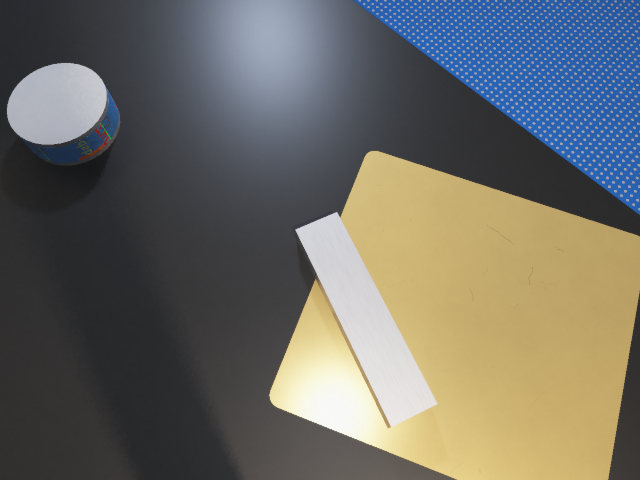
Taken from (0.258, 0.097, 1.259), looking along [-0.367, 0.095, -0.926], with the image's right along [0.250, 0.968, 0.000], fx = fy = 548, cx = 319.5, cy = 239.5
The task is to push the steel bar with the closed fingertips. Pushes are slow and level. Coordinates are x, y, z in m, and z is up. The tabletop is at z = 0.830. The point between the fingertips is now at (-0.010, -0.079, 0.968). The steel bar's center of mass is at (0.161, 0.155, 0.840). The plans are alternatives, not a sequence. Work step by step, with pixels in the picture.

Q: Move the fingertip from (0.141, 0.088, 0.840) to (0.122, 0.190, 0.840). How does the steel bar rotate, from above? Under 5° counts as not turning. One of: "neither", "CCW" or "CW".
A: Center of mass: (361, 314)
Path: (271, 311) to (388, 259)
Looking along the push, its line passes 0.032 m left of the center of mass.
Pushing on the left turns it clockwise.
Answer: CW

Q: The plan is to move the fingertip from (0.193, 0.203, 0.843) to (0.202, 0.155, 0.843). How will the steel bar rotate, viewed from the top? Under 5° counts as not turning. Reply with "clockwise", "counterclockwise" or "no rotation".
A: Center of mass: (361, 314)
Path: (433, 338) to (375, 365)
Looking along the push, its line passes 0.040 m left of the center of mass.
Pushing on the left turns it clockwise.
Answer: clockwise

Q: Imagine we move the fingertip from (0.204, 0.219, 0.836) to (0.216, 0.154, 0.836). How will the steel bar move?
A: Center of mass: (361, 314)
Path: (454, 348) to (379, 385)
Looking along the push, its line passes 0.054 m left of the center of mass.
Pushing on the left turns it clockwise.
Answer: It slides, and turns clockwise by about 25° (seen from above).

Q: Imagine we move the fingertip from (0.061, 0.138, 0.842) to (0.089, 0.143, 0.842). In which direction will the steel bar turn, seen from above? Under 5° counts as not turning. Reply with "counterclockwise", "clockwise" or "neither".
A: Center of mass: (361, 314)
Path: (307, 206) to (322, 235)
Looking along the push, its line passes 0.001 m left of the center of mass.
That leaves almost no lever to turn it.
Answer: neither

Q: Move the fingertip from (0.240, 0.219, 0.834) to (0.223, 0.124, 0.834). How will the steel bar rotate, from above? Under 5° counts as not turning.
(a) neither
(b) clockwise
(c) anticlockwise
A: Center of mass: (361, 314)
Path: (471, 396) to (343, 405)
Looking along the push, its line passes 0.066 m left of the center of mass.
Pushing on the left turns it clockwise.
Answer: b

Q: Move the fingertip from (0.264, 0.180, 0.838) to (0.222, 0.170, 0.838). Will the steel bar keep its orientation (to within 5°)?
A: Center of mass: (361, 314)
Path: (433, 442) to (401, 387)
The line of the push goes through the center of mass.
That leaves almost no lever to turn it.
Answer: Yes
